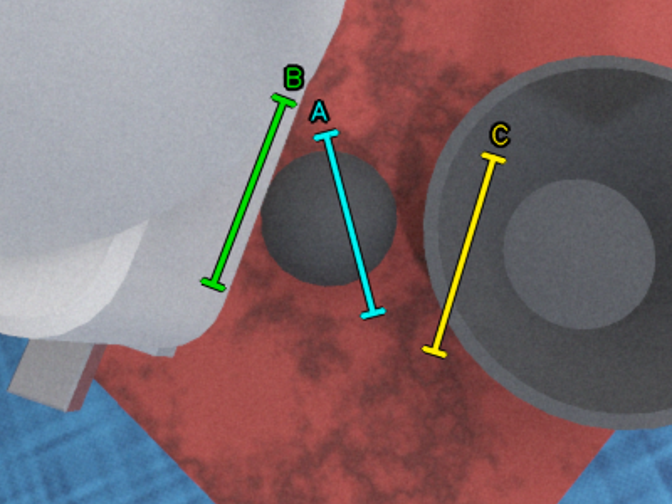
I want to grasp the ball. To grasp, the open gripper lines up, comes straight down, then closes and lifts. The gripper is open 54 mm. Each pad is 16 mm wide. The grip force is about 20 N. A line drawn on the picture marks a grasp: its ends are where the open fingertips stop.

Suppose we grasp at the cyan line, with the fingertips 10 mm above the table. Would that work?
Yes
